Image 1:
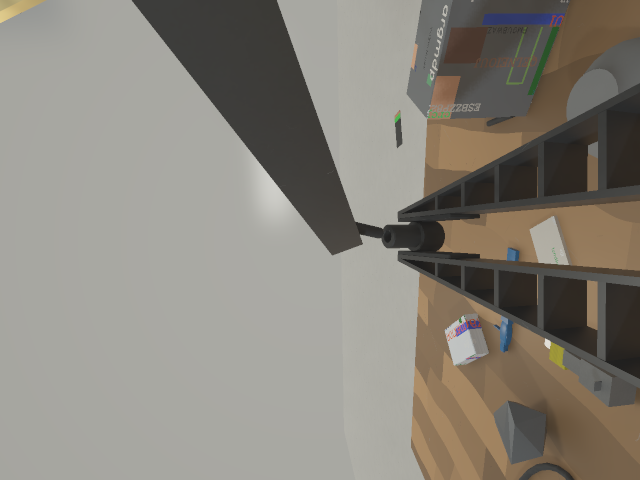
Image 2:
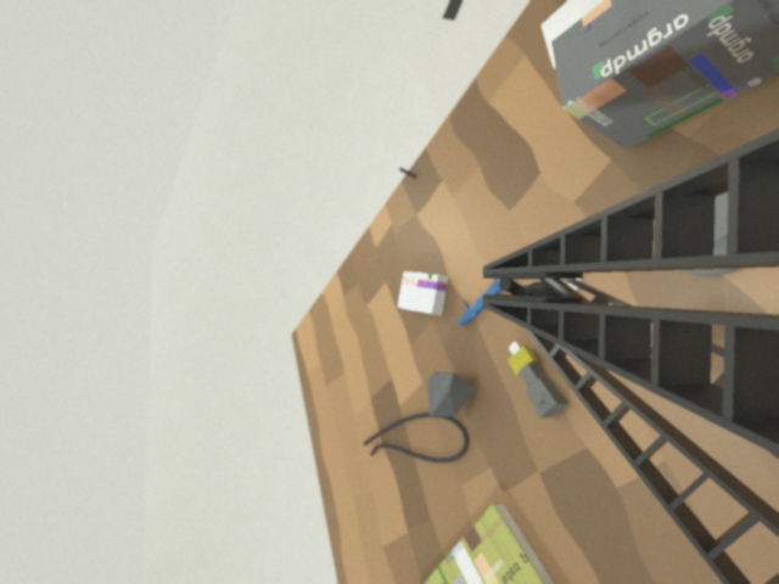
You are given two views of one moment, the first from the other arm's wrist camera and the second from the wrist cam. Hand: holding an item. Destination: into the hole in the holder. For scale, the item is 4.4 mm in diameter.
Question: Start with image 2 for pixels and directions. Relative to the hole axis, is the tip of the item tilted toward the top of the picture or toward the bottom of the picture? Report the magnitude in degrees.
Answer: down, 6°
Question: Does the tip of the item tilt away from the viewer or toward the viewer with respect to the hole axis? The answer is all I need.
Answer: away
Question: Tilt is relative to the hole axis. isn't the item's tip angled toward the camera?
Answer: no
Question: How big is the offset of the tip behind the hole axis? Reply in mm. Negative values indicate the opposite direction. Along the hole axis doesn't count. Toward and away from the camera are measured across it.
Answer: +0.1
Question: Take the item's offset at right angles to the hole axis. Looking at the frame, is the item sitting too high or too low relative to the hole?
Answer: Too high
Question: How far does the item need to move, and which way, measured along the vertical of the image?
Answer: 1.6 mm toward the bottom
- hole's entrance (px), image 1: (387, 236)
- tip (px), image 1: (380, 233)
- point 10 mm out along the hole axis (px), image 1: (365, 236)
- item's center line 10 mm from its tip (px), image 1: (359, 228)
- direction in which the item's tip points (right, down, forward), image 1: [0.87, 0.17, 0.46]
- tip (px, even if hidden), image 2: (524, 293)
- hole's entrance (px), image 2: (526, 297)
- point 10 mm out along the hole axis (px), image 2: (516, 297)
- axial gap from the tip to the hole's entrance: 2.4 mm
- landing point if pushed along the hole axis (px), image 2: (526, 293)
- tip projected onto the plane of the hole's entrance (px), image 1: (385, 233)
